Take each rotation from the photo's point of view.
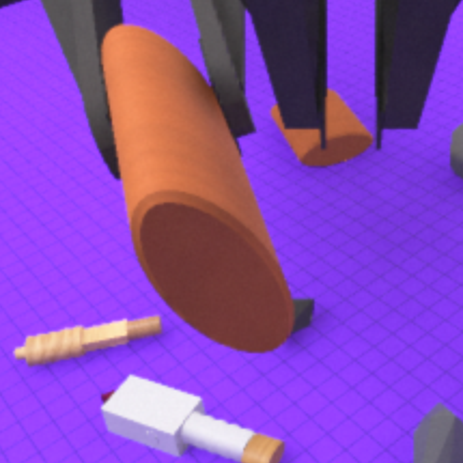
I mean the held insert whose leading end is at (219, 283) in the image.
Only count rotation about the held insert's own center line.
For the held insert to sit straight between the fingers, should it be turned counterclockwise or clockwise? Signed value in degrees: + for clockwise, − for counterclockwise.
12
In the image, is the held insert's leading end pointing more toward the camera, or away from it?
toward
